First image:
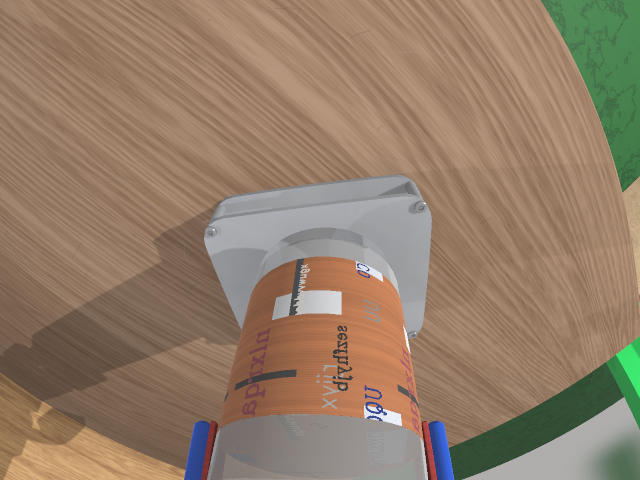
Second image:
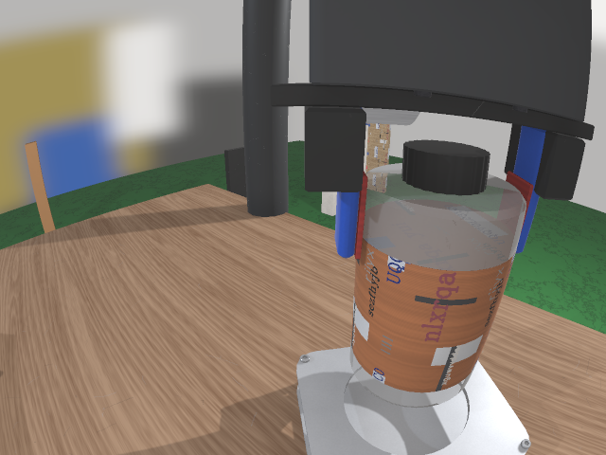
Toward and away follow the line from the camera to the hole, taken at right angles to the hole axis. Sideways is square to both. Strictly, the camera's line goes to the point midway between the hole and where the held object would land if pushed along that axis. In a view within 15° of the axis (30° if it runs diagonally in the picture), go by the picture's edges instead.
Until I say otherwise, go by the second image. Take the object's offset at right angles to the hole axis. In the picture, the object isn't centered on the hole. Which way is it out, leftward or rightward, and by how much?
Leftward, 5 mm
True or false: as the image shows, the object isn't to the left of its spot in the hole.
False
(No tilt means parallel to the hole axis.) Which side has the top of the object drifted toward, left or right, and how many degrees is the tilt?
Left, 2°
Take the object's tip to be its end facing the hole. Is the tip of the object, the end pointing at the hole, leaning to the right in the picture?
Yes
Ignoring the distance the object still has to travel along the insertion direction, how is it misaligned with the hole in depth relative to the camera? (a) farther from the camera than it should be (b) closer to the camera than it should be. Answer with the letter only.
a
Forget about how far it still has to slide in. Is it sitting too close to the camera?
No
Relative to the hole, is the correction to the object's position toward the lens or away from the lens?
Toward the lens
